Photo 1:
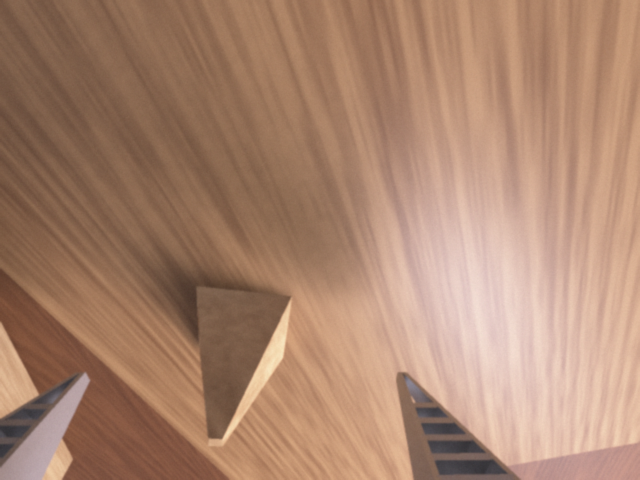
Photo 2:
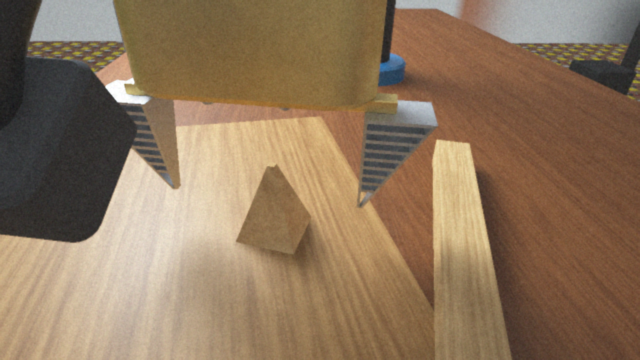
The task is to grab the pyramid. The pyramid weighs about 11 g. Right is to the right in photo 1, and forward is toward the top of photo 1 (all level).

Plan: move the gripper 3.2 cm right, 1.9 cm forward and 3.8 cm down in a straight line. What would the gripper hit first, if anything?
The table
